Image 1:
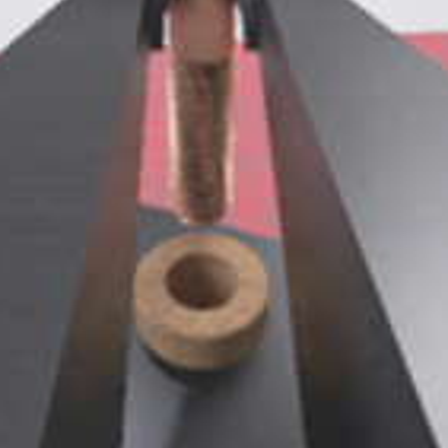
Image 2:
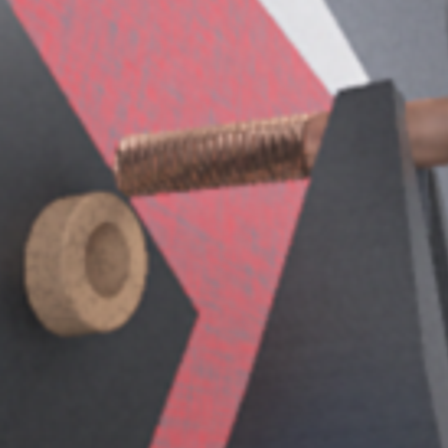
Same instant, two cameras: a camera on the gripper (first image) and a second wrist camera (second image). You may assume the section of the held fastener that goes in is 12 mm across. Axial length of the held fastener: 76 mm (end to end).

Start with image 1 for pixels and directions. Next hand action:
Swing the held fastener's back end 4° farther from the camera, pivoting on its tip. Shift the held fastener 18 mm closer to the camera. Then push it straight in.
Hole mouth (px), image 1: (201, 280)
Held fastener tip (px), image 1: (200, 205)
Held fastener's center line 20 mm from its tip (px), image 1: (201, 124)
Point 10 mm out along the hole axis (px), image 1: (202, 236)
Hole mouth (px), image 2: (108, 259)
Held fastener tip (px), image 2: (131, 166)
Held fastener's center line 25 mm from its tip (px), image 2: (252, 152)
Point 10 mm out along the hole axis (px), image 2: (159, 251)
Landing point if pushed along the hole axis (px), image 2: (128, 167)
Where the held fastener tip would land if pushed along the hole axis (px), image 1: (200, 207)

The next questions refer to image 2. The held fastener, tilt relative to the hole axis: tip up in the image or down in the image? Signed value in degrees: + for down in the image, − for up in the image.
-4

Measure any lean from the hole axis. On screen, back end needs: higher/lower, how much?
Higher, 4°
